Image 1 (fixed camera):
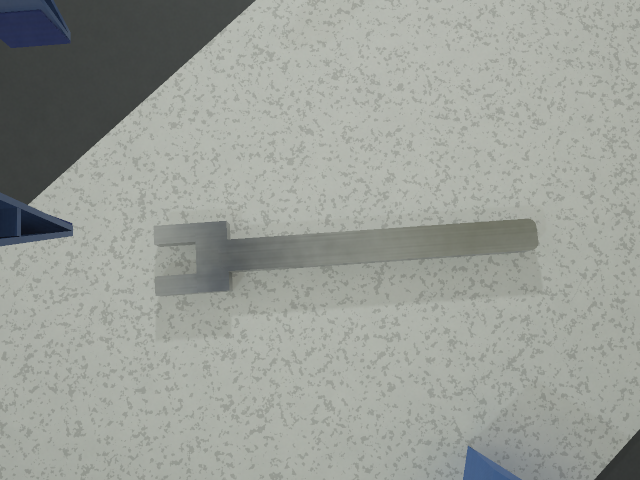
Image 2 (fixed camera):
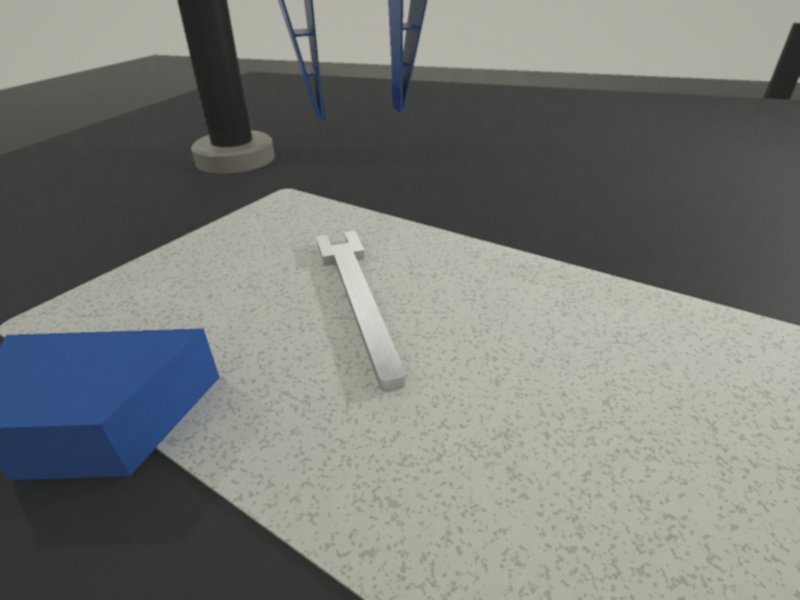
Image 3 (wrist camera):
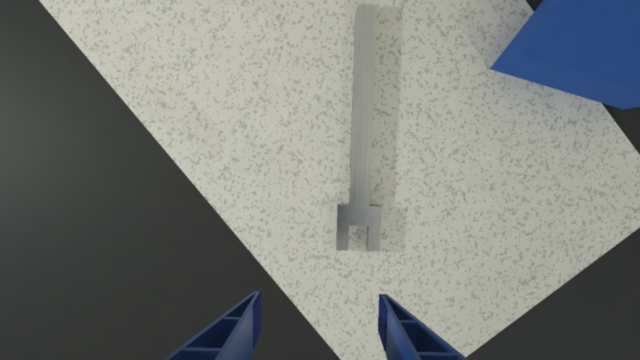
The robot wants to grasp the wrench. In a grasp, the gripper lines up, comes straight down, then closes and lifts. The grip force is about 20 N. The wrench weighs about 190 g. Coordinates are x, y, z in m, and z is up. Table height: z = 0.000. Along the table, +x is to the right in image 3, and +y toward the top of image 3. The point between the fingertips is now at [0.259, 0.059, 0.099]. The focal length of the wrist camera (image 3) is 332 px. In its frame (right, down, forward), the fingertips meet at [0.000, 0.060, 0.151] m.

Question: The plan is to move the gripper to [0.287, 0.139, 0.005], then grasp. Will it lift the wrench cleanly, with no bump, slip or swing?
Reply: Yes

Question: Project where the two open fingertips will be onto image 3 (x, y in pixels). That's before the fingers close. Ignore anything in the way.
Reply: [324, 141] and [398, 142]

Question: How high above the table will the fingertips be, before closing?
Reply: 0.005 m

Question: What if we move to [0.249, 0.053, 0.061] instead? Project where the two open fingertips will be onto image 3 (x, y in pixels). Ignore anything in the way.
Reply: [256, 289] and [349, 291]

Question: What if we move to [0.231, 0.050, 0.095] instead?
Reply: [204, 325] and [317, 327]

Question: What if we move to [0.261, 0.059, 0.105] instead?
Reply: [265, 316] and [387, 318]

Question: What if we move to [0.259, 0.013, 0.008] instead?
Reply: [284, 313] and [356, 314]
